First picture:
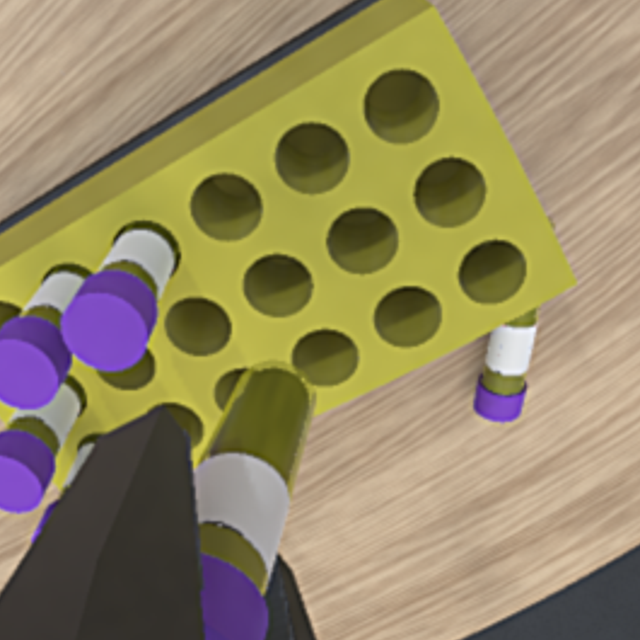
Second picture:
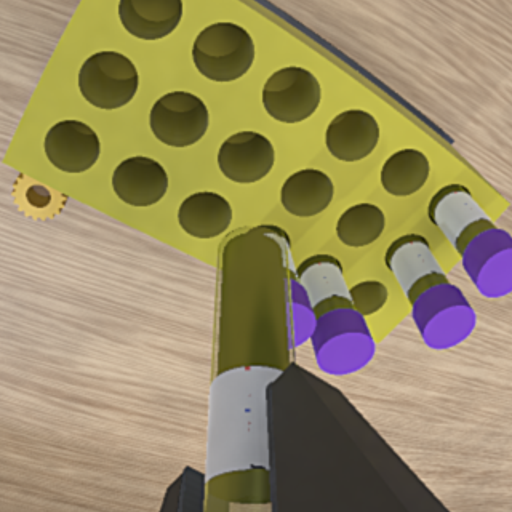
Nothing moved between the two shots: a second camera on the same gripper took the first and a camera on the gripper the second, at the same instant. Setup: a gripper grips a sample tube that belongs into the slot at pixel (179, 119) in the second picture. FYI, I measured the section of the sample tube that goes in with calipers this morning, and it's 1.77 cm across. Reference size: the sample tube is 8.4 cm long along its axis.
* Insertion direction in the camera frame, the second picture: [-0.10, -0.55, 0.83]
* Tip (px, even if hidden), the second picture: (252, 250)
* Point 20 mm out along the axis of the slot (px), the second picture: (178, 142)
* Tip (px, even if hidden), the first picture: (276, 396)
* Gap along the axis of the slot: 60.5 mm
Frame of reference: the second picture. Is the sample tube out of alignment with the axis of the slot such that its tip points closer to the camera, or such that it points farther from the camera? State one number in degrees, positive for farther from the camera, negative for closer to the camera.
-8
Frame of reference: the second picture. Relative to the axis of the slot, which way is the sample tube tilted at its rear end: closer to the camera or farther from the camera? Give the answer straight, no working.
Farther
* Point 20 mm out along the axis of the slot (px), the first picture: (365, 272)
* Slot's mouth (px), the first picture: (362, 241)
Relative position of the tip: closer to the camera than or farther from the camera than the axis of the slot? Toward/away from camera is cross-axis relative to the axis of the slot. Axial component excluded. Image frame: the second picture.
Farther
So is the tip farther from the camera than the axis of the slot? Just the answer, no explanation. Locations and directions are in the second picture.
Yes
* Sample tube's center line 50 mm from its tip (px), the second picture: (254, 427)
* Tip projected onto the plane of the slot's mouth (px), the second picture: (233, 153)
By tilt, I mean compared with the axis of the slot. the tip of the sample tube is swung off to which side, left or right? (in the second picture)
right
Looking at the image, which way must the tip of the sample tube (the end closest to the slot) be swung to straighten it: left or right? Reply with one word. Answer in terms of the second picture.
left
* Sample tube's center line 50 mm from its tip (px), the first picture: (227, 525)
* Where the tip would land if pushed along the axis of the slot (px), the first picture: (290, 276)
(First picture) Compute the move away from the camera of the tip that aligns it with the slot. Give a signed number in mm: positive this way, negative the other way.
-10.8
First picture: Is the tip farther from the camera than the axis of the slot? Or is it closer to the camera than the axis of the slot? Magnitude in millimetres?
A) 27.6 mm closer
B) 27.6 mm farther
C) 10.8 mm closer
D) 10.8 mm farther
D
